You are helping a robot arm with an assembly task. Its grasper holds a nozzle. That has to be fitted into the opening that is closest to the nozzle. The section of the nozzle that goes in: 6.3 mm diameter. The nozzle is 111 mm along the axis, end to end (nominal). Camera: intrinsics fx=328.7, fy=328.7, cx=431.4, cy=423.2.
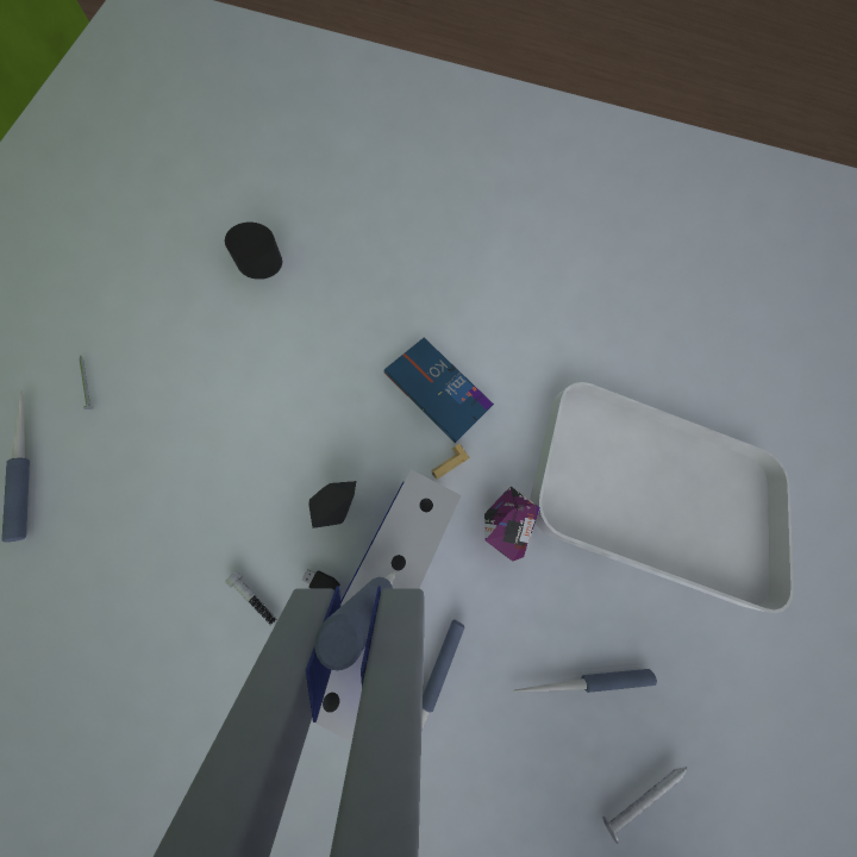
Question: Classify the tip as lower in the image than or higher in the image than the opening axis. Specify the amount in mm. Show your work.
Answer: Tip at (395, 572), opening at (398, 562)
Gap along the axis ≈ 6.6 mm
Pushed straight in, it lands at (394, 570)
Its miss has a component of 7.8 px toward the bottom of the picture
Scale that way ≈ 1.97 px/mm
Offset = 7.8 / 1.97 = 4.0 mm
Answer: 4.0 mm lower

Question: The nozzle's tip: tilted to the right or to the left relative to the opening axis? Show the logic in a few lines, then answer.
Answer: Tip at (395, 572)
50 mm back along its center line: (381, 589)
If it were straight, that would be at (400, 589)
The difference has a component of 18.7 px to the left
At about 2.62 px/mm, that's 18.7 / 2.62 = 7.1 mm
Its back end leans asin(7.1 / 50) = 8° that way, so its tip points to the right
Answer: right

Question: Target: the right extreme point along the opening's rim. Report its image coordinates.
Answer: (405, 562)

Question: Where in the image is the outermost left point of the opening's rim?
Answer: (391, 562)

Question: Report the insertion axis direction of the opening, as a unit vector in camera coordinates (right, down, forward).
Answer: [-0.14, 0.29, 0.95]

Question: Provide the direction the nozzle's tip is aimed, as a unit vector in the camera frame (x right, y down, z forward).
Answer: [0.00, 0.30, 0.95]

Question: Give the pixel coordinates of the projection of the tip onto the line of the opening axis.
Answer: (399, 564)
